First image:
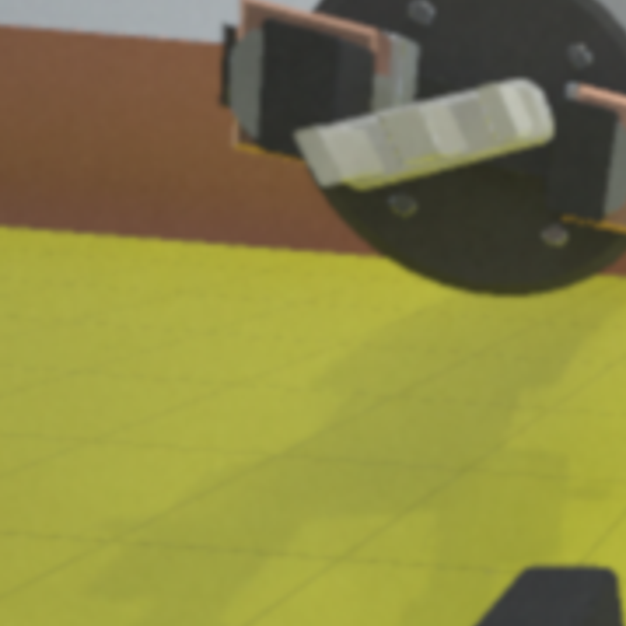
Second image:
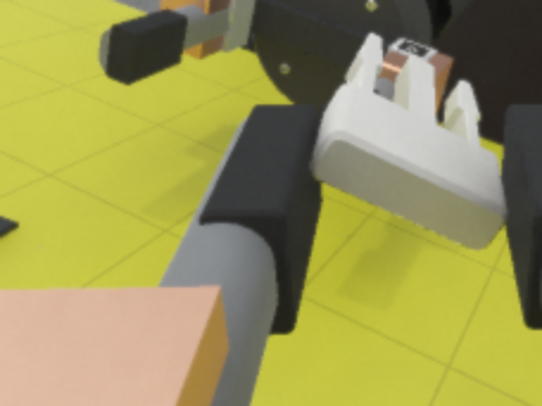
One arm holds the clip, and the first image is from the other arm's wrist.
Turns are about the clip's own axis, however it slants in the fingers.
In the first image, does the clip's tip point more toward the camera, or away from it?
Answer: toward
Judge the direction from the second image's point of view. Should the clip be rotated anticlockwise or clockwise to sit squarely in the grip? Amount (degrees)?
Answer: 29° anticlockwise
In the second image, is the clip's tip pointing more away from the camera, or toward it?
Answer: away
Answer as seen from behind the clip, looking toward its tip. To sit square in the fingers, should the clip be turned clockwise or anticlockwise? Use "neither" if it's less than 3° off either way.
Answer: anticlockwise
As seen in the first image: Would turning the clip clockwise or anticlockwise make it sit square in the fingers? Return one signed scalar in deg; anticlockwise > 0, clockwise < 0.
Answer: -29
